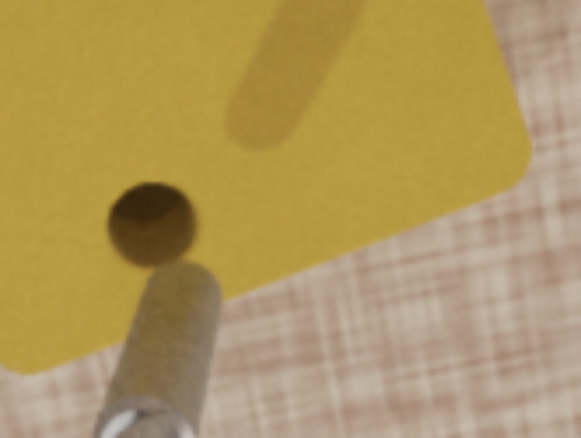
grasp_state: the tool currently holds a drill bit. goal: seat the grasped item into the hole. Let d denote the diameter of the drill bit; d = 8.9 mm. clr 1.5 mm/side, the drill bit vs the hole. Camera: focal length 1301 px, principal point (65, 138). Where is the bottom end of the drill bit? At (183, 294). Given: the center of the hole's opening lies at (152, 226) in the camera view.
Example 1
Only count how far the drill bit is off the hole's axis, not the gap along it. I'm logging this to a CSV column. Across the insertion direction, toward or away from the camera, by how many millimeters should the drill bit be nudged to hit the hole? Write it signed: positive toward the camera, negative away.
0.8
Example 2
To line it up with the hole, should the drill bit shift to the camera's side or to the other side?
the camera's side
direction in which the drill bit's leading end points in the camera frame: [0.18, -0.23, 0.96]
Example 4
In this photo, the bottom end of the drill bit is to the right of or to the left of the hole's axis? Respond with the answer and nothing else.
right
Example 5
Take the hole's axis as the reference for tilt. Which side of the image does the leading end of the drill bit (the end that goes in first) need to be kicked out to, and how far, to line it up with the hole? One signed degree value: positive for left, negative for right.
10°
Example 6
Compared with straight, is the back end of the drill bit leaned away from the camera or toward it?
Toward the camera
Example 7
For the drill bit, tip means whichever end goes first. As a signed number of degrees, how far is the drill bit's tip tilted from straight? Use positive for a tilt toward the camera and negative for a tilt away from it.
-3°
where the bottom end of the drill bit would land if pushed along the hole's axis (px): (166, 229)
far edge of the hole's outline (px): (162, 268)
